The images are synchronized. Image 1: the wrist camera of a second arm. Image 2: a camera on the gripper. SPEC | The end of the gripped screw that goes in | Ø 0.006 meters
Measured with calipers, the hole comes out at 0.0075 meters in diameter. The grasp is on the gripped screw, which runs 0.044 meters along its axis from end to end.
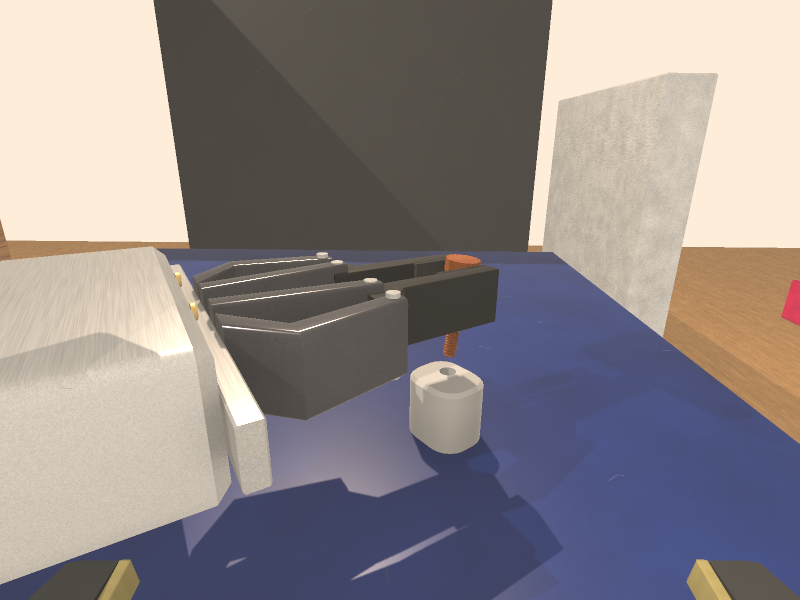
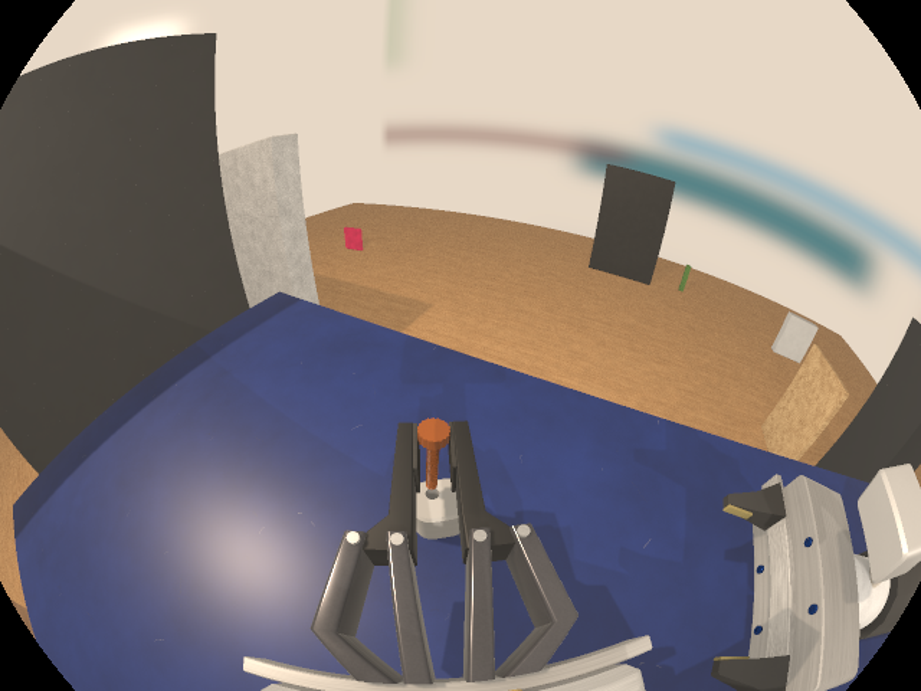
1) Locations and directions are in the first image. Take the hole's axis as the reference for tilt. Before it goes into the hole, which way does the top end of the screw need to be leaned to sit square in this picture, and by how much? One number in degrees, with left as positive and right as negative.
5.1°
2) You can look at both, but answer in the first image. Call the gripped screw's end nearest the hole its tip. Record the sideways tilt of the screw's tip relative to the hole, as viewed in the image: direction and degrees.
Left, 5.1°
